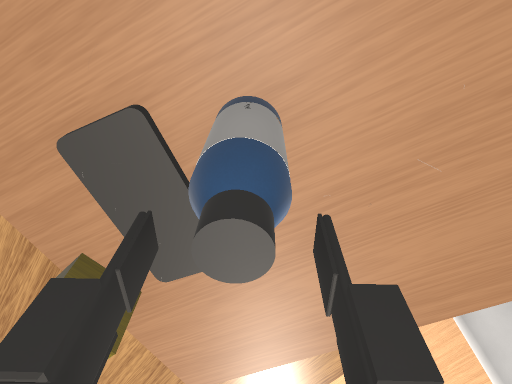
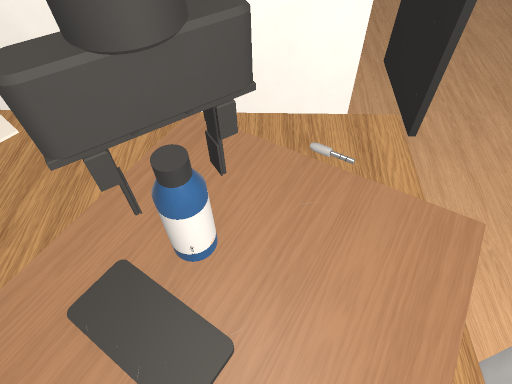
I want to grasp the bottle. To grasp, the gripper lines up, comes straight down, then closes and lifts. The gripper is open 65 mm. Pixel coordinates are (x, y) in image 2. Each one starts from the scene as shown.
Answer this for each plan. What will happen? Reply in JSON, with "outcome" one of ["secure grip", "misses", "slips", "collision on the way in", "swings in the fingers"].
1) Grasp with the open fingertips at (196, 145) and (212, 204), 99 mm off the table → {"outcome": "slips"}
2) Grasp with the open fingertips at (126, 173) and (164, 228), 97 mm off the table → {"outcome": "misses"}
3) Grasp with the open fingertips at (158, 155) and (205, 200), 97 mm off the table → {"outcome": "secure grip"}
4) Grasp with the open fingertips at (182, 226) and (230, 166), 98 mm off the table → {"outcome": "misses"}
